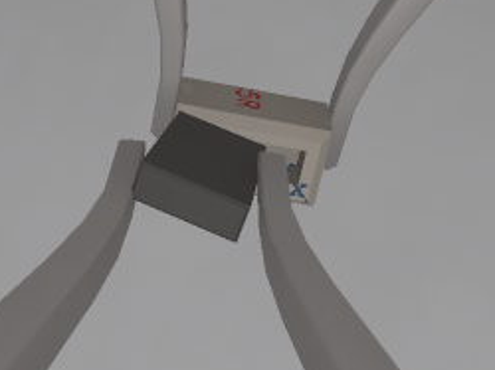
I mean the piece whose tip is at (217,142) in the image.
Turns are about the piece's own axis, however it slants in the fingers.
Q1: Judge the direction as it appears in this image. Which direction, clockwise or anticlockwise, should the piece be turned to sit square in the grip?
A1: Anticlockwise

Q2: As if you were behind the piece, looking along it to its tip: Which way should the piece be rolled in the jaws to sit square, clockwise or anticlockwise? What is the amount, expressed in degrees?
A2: 16° anticlockwise
